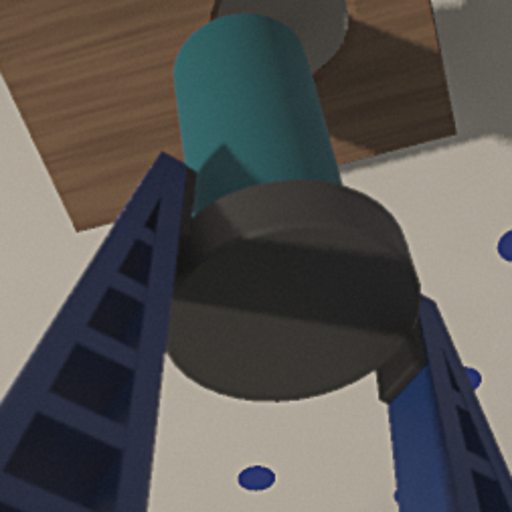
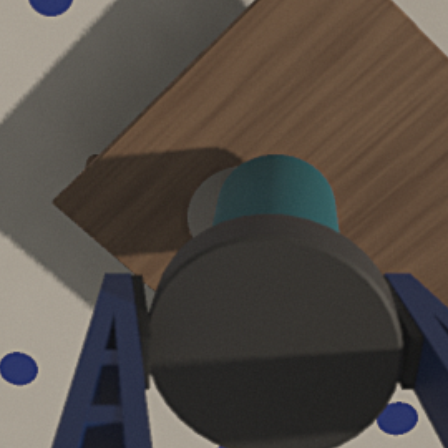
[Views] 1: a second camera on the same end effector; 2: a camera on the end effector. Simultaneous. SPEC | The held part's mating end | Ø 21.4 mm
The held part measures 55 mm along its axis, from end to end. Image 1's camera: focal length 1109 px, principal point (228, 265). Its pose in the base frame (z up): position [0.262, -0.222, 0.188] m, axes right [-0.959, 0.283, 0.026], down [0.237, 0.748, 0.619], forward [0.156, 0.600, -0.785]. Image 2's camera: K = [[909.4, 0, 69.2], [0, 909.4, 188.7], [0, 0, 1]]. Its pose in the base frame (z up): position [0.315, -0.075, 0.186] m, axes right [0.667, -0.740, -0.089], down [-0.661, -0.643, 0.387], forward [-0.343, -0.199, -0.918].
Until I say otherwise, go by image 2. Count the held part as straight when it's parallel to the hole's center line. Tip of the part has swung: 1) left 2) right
2
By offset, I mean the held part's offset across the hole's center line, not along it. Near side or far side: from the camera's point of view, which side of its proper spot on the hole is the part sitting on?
Near side
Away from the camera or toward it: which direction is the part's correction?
Away from the camera.
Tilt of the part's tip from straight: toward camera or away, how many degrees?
Away, 5°
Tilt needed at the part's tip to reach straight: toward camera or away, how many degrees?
Toward, 5°
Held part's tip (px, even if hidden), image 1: (239, 67)
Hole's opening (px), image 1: (283, 27)
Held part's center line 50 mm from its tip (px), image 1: (286, 293)
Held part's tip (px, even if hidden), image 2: (275, 206)
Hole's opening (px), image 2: (243, 219)
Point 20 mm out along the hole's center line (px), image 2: (252, 266)
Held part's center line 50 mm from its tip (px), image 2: (270, 335)
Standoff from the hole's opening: 8 mm
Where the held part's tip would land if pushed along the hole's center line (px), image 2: (270, 190)
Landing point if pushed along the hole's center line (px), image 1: (237, 43)
